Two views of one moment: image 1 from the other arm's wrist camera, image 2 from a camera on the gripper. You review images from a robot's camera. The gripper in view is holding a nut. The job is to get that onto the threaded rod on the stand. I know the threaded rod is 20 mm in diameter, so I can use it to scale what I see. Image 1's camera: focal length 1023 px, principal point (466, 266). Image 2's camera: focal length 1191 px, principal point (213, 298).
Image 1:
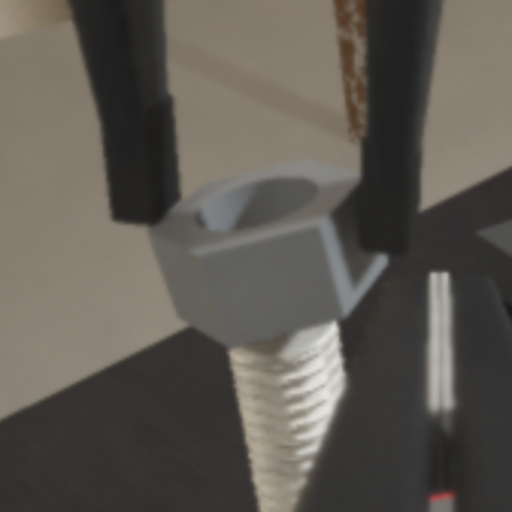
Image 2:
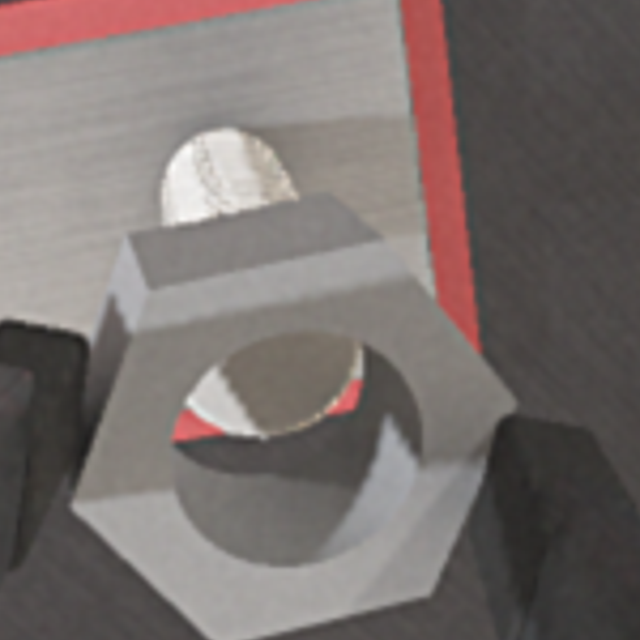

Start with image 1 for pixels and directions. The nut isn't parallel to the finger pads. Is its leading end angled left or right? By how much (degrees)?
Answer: Right, 14 deg
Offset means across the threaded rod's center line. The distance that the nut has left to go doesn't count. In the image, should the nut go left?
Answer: Yes
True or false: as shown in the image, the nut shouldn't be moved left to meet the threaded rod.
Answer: False
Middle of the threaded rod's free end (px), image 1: (281, 326)
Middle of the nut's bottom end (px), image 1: (284, 291)
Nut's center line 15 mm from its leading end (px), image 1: (260, 213)
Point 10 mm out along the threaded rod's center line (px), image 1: (273, 275)
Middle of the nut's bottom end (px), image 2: (255, 375)
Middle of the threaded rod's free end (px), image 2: (265, 348)
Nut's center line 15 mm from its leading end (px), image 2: (292, 442)
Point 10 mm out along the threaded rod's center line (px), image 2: (274, 384)
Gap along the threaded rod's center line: 6.7 mm
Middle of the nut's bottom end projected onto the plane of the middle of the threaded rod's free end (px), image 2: (250, 351)
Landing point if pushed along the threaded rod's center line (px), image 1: (289, 324)
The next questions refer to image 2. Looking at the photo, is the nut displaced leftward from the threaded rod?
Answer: Yes
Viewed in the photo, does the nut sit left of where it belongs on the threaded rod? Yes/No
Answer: Yes
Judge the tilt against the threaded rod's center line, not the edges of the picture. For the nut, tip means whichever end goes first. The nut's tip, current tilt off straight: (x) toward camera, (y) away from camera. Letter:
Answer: x
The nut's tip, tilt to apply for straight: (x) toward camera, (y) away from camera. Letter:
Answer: y
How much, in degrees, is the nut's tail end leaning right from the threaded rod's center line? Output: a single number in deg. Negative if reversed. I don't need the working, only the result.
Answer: +7
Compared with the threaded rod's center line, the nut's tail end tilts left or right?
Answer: Right
